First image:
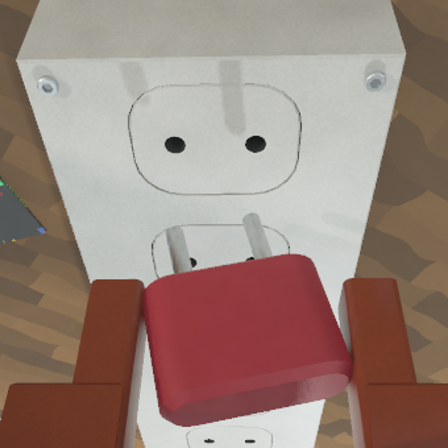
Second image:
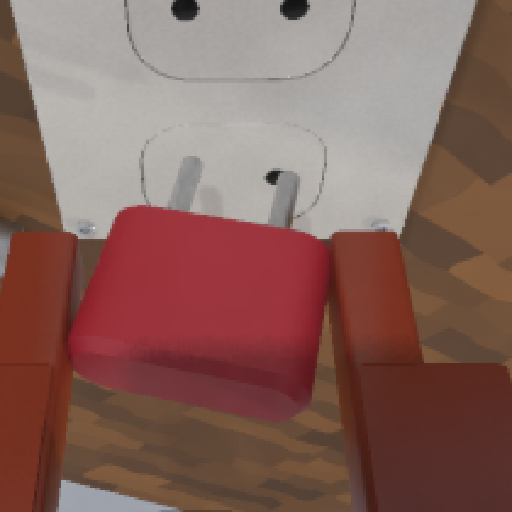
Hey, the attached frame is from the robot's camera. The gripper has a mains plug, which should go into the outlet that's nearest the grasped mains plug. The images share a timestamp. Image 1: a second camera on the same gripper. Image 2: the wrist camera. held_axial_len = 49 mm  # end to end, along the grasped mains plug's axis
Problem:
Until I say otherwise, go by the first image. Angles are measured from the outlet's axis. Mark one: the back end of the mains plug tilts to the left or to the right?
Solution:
right

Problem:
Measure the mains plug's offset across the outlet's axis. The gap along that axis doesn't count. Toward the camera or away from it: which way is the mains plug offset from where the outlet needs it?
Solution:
Away
